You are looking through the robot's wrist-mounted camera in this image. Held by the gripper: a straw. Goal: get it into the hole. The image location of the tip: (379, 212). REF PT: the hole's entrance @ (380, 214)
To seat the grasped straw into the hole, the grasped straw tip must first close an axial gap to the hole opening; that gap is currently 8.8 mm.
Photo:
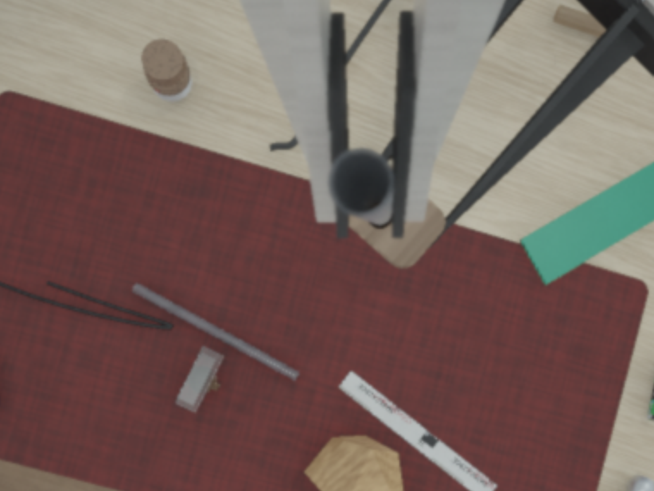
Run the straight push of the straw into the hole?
Yes. It's lined up and straight, so guide it straight in.
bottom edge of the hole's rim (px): (379, 229)
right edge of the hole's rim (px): (393, 214)
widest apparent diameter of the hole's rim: 29 px
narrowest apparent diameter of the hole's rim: 27 px
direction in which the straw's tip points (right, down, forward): [0.08, -0.26, 0.96]
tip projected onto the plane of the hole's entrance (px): (380, 213)
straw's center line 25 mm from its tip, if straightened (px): (379, 210)
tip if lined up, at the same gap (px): (379, 214)
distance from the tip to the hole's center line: 0.5 mm
